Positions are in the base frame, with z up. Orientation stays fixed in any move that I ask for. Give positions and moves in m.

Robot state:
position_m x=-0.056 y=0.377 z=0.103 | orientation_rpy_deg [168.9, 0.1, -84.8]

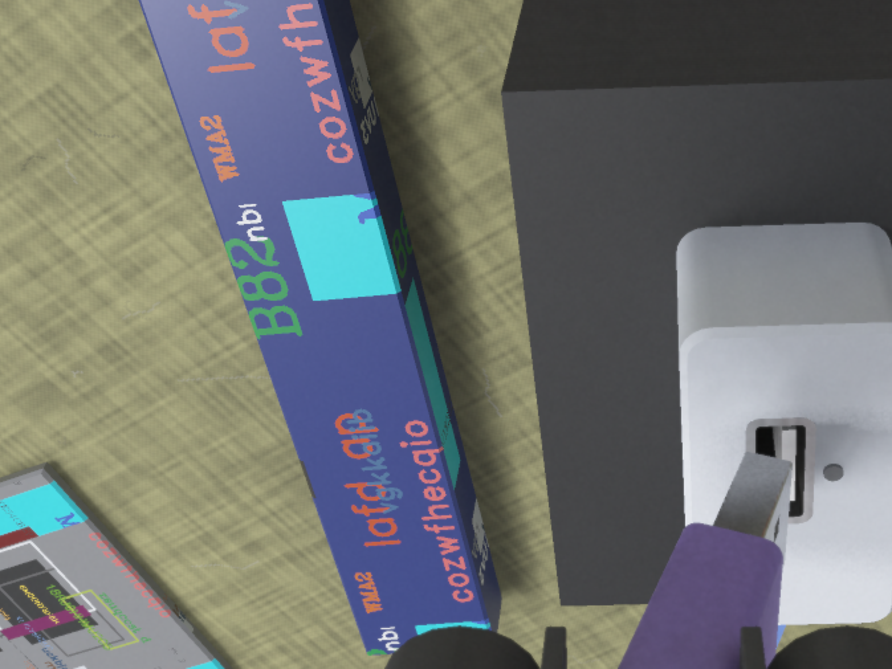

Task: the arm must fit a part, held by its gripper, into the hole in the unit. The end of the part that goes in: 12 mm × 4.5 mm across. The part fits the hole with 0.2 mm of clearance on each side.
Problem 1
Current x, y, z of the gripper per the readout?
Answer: x=-0.056 y=0.377 z=0.103
